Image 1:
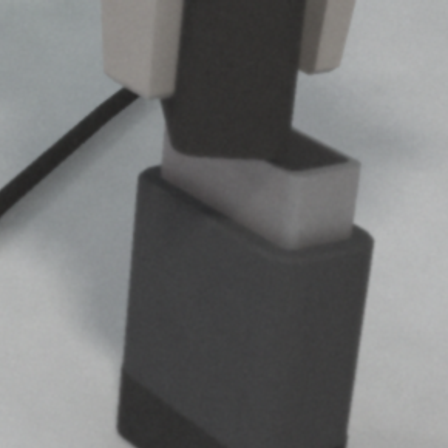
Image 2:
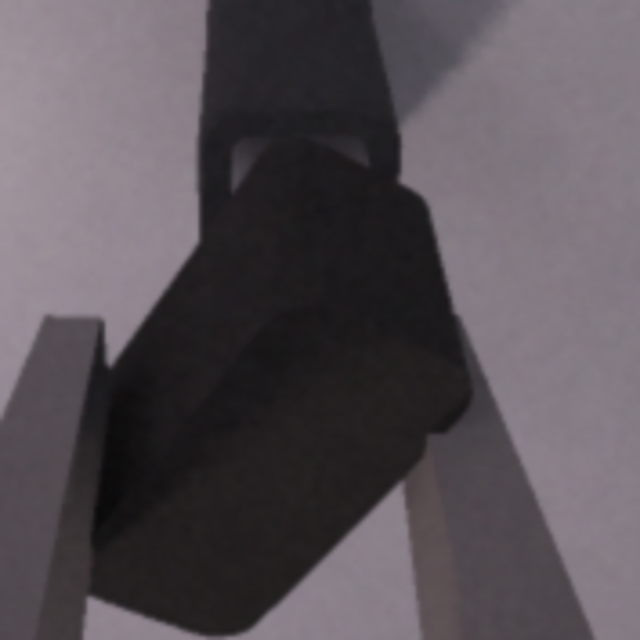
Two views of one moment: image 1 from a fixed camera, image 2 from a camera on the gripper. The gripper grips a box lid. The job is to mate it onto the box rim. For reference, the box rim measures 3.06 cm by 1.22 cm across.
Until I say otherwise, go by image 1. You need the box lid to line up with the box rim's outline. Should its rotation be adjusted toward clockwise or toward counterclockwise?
It should be adjusted toward counterclockwise.
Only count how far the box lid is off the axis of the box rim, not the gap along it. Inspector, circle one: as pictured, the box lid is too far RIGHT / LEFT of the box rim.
Left
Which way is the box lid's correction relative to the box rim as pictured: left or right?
Right
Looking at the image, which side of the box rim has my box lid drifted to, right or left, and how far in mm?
Left, 6.1 mm
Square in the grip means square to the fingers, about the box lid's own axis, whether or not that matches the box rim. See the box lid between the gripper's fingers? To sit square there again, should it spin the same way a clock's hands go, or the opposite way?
It should spin the opposite way to a clock's hands, by 31°.
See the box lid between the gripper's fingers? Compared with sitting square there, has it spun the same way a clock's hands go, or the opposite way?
It has spun the same way as a clock's hands, by 31°.
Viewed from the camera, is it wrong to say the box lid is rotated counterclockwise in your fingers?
Yes
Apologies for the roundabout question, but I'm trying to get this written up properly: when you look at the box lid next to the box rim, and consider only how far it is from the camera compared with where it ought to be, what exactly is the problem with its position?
It's too far from the camera
